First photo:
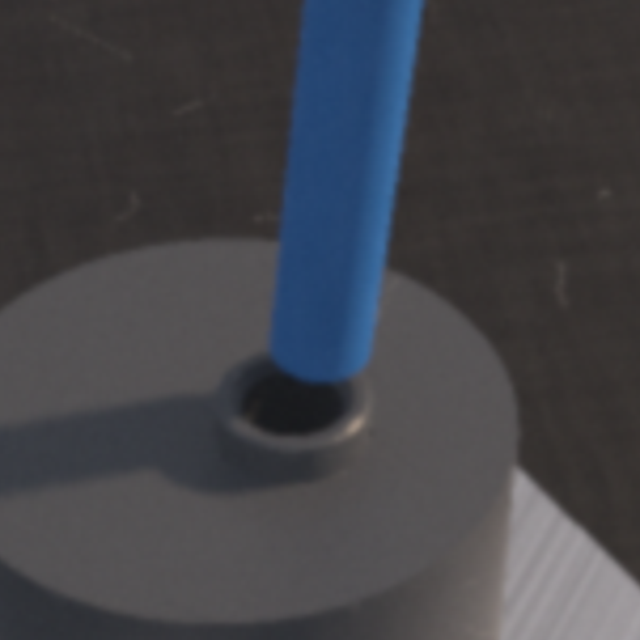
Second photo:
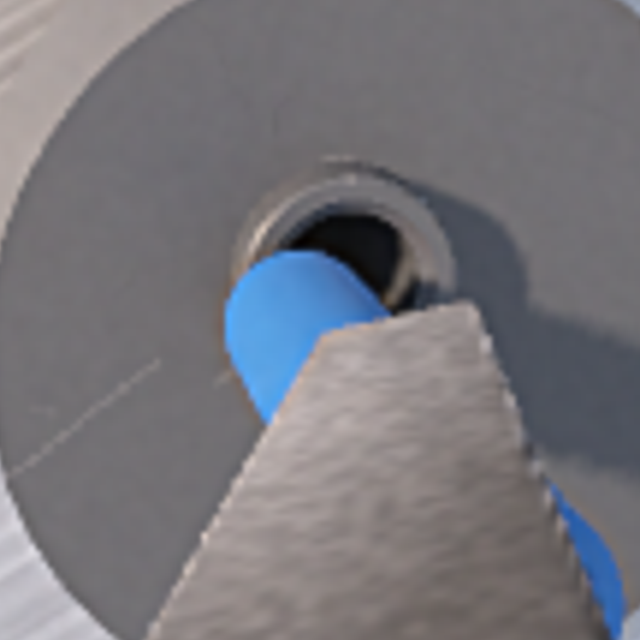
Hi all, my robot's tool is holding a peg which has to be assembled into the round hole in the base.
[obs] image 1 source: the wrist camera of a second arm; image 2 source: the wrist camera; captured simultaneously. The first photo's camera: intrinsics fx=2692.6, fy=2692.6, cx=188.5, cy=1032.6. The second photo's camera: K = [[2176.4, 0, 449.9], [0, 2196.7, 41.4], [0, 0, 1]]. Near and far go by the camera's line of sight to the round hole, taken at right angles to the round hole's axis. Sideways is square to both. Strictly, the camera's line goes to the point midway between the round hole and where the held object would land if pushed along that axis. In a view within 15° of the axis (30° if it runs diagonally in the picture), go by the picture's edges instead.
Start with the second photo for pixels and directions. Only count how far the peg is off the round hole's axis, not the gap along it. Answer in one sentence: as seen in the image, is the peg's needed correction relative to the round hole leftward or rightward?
Its needed correction is rightward.

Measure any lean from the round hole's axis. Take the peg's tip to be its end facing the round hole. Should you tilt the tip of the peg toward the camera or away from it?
toward

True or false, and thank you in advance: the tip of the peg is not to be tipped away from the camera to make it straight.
True

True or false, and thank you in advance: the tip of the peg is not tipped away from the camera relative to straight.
False
